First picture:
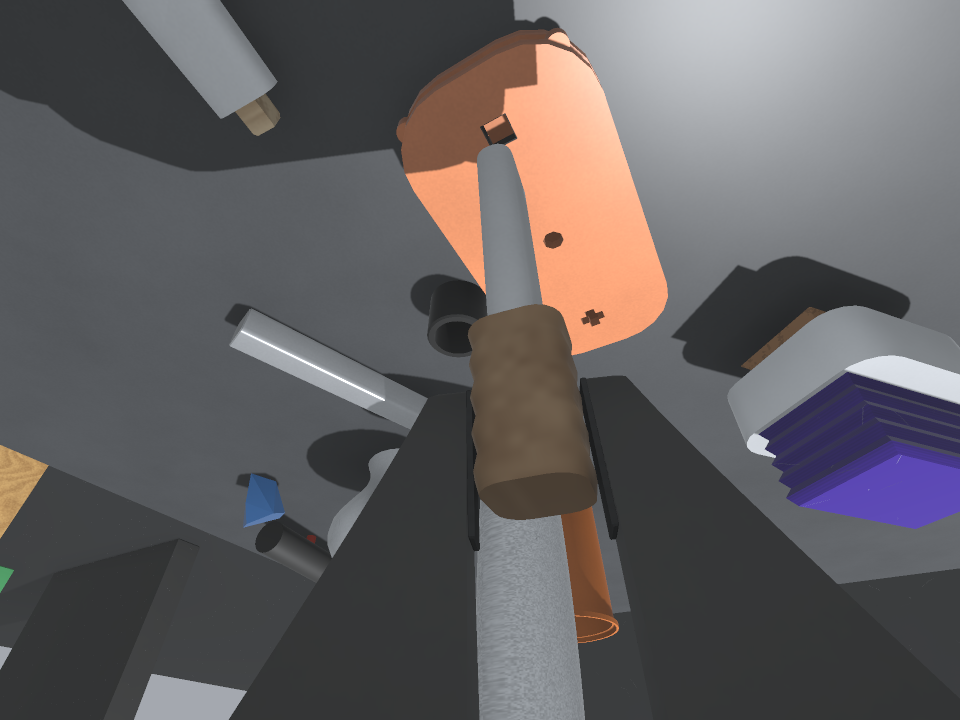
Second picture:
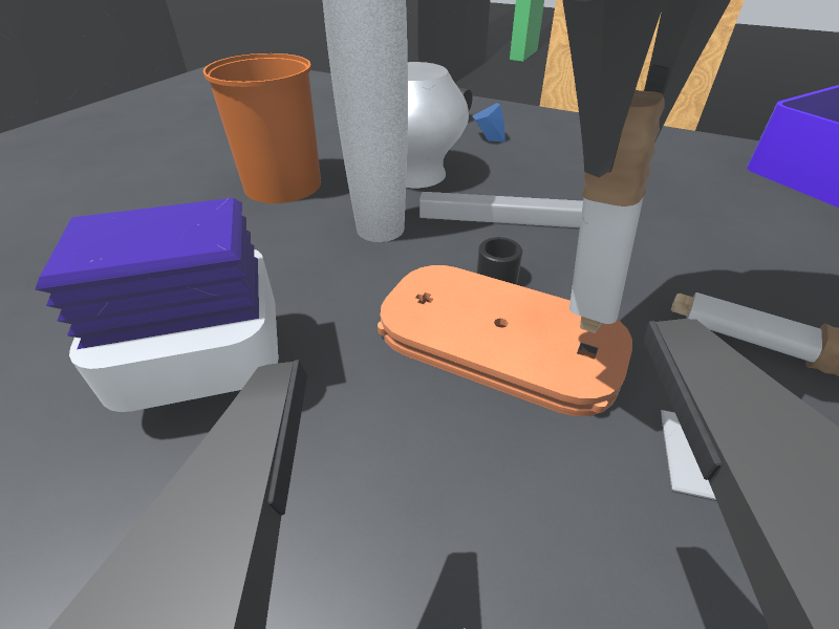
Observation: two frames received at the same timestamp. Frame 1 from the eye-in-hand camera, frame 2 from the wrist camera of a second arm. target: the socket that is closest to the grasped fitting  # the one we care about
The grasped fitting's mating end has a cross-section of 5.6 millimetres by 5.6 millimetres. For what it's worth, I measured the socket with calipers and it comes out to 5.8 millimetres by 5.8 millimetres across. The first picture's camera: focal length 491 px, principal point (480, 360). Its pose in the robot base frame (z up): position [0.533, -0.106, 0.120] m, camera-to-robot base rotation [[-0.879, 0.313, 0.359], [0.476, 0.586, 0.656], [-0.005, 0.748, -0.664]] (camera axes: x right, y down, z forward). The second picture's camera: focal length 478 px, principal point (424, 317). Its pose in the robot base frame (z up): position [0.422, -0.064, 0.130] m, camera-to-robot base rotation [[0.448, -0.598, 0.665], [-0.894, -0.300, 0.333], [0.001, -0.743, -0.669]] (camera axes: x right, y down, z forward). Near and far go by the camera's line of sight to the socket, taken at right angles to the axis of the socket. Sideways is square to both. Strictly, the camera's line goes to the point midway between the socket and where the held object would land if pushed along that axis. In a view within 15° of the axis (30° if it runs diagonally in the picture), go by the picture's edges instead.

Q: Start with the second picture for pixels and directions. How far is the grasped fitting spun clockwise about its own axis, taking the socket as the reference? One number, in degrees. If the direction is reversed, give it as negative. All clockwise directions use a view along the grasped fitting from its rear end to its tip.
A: 9

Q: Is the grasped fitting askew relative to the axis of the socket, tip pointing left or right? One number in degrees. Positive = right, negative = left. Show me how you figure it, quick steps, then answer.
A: Tip at (590, 327)
50 mm back along its center line: (614, 188)
If it were straight, that would be at (633, 191)
The difference has a component of 19.8 px left
At about 3.9 px/mm, that's 19.8 / 3.9 = 5.1 mm
Its rear end leans asin(5.1 / 50) = 6° that way, so its tip points right
Final answer: 6

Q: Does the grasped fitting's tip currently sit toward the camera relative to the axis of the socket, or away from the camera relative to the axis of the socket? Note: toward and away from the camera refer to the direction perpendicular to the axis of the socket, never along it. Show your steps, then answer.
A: The second picture: tip at (590, 327), socket at (587, 350)
The first picture: tip at (499, 161), socket at (498, 132)
Let g be the gap along the axis, d the offset away from the second picture's camera, and s the offset to the right in the second picture
s ≈ -1.4 mm
In the second picture it looks 7.9 mm out along the axis: 0.73 g + 0.68 d = 7.9
In the first picture it looks -0.1 mm across the axis (right is positive): -0.91 d - 0.42 s = -0.1
Solving: g = 10.1 mm, d = 0.8 mm
Final answer: away

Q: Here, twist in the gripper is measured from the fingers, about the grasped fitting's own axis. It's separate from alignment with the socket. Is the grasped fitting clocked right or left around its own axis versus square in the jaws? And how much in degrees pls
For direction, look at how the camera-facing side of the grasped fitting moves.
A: right, 12°
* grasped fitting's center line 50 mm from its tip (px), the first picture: (521, 348)
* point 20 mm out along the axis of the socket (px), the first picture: (500, 177)
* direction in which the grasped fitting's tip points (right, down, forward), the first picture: [-0.04, -0.80, 0.59]
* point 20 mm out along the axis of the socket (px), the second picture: (601, 307)
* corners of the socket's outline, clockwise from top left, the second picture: (581, 342), (597, 348), (594, 358), (577, 353)
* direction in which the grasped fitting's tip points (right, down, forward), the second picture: [0.09, 0.77, 0.63]
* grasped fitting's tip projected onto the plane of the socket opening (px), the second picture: (583, 348)
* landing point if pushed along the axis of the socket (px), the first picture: (498, 139)
